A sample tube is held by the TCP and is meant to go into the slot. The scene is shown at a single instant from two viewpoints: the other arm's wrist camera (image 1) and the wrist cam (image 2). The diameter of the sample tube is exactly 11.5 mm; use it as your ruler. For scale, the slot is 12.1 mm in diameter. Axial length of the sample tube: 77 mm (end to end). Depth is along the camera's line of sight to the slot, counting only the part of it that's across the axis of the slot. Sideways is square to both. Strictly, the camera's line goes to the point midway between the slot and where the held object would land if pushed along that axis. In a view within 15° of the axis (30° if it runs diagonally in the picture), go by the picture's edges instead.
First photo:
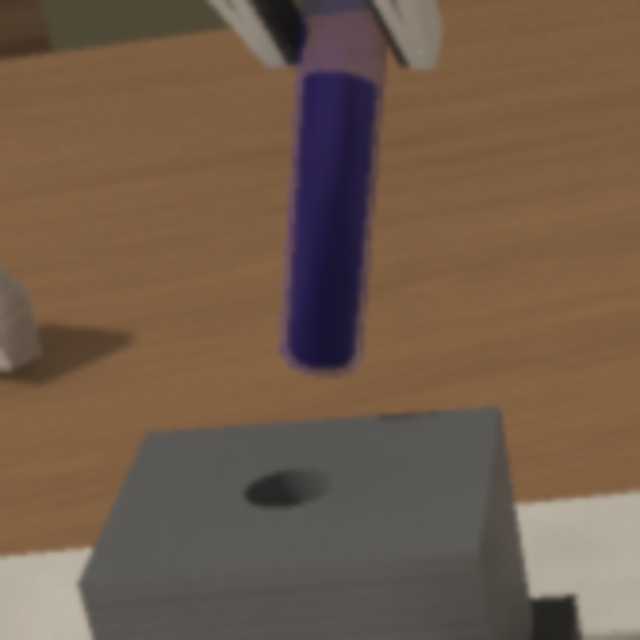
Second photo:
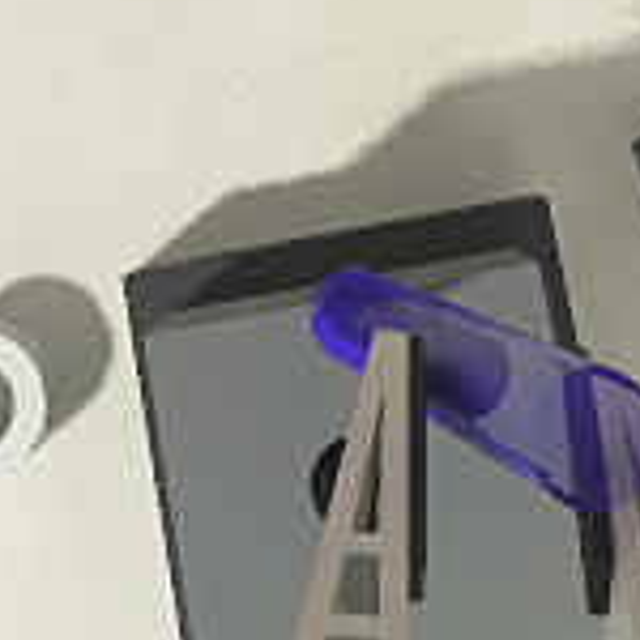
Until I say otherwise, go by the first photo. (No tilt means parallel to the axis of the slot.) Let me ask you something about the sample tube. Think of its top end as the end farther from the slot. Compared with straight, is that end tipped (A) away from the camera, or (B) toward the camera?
B
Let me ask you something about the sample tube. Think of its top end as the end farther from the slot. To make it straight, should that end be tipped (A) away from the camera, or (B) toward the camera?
A
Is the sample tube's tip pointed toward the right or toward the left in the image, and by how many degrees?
Toward the left, 13°
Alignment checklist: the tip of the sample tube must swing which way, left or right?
right
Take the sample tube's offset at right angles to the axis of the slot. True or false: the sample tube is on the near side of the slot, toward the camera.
False
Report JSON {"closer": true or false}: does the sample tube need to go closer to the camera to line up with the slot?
{"closer": true}
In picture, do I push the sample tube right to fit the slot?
No
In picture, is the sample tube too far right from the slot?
Yes
